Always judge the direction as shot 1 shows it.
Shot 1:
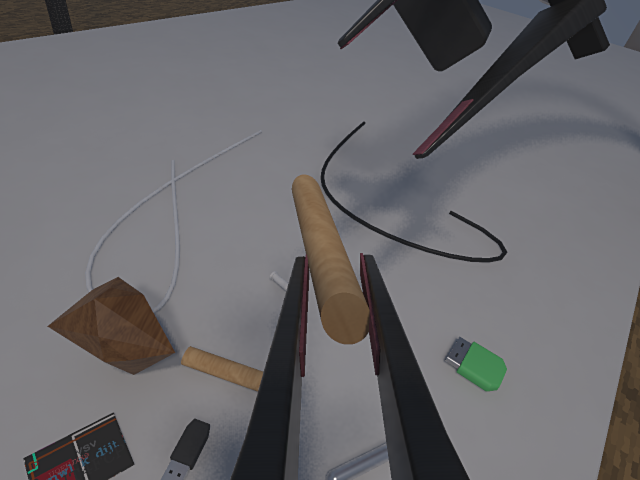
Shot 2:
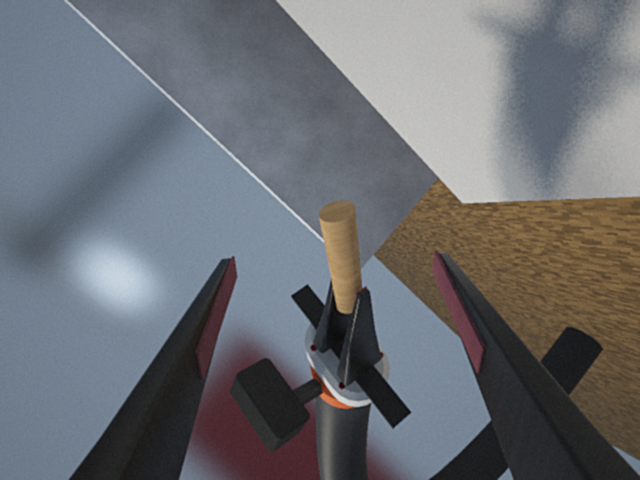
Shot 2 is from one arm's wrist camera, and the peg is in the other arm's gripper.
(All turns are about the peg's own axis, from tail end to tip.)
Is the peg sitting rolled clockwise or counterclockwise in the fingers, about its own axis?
Counterclockwise
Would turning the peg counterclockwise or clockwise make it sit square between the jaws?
Clockwise
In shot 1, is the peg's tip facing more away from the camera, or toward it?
Away
